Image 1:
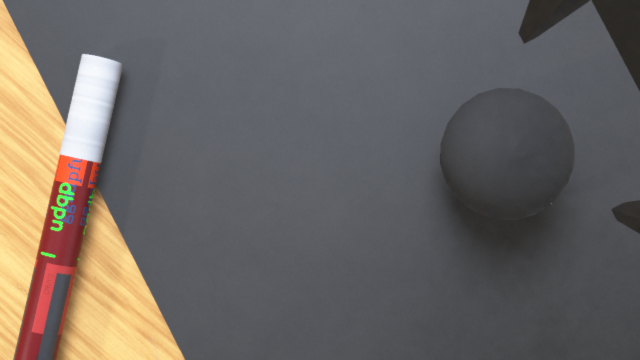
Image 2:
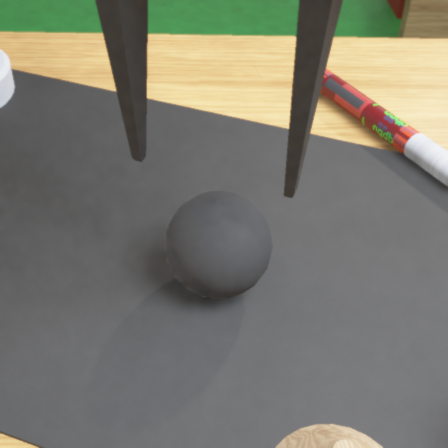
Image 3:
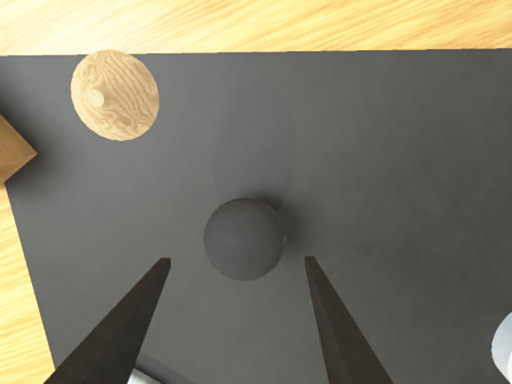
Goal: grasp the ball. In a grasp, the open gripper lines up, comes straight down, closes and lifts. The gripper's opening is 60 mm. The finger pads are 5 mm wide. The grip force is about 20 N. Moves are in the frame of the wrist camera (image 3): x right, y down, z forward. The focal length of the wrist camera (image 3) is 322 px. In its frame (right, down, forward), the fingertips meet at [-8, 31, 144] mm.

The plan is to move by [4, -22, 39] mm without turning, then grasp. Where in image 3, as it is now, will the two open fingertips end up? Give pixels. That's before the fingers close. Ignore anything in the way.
[195, 208] and [300, 207]

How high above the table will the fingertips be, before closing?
29 mm

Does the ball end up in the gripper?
No
